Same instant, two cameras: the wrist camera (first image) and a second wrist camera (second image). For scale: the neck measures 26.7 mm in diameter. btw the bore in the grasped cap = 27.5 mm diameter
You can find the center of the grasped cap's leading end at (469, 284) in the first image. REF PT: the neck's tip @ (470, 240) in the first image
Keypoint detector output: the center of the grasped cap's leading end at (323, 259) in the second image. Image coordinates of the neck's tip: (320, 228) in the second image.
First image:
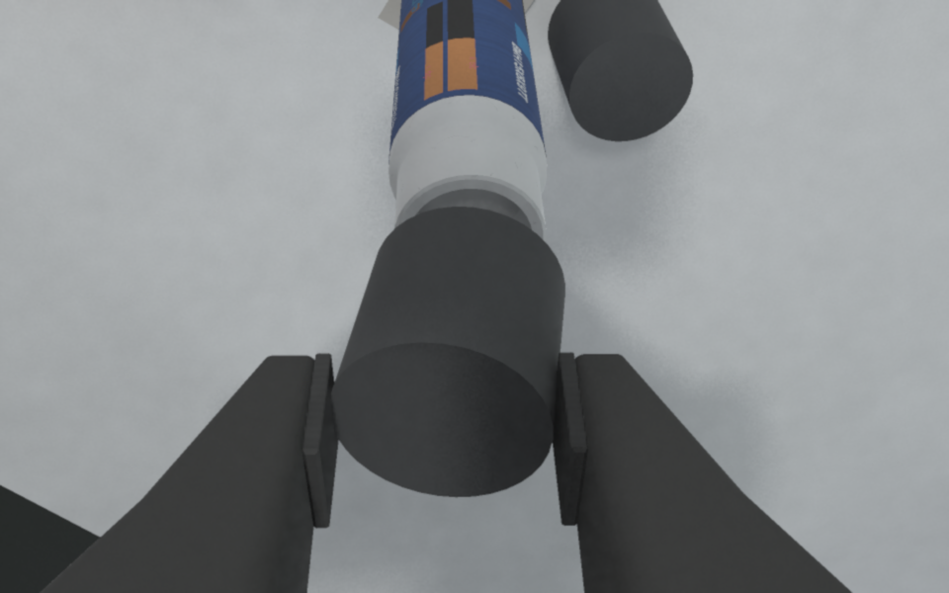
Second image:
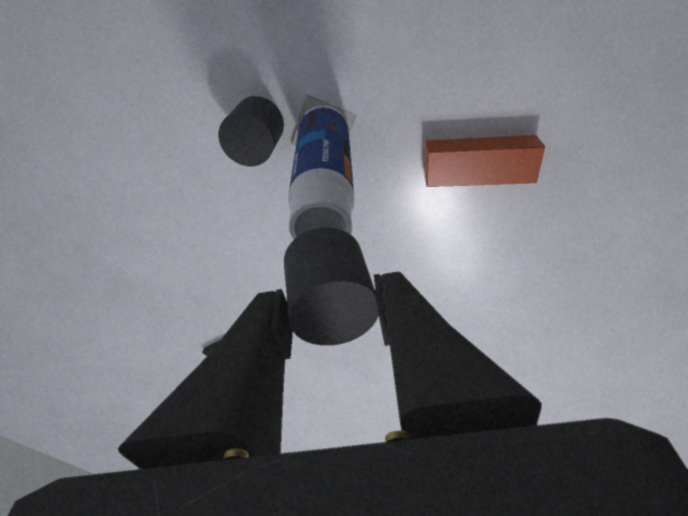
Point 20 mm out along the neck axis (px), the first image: (472, 316)
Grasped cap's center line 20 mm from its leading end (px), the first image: (450, 372)
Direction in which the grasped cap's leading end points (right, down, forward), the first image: [0.13, -0.64, 0.75]
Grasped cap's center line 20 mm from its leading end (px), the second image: (330, 294)
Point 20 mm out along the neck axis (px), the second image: (319, 260)
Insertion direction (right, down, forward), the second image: [-0.02, -0.65, 0.76]
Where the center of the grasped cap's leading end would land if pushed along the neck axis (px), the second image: (323, 234)
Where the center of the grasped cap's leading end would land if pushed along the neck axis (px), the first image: (467, 225)

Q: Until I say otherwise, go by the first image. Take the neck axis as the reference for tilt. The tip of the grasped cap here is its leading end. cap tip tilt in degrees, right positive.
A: 9

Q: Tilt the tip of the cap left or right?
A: Left

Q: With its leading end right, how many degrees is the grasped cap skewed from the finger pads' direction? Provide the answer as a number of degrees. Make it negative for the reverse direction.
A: 9

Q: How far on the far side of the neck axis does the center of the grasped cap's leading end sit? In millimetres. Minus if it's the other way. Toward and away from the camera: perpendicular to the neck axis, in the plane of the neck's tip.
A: -3

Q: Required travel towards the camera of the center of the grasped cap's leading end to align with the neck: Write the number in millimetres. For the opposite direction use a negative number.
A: -3

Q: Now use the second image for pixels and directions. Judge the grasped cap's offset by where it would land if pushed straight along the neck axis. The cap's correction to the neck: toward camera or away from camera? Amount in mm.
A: Toward camera, 3 mm.

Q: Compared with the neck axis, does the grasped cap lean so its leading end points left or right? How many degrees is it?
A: 8° left

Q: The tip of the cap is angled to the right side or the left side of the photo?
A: It is angled to the left side.
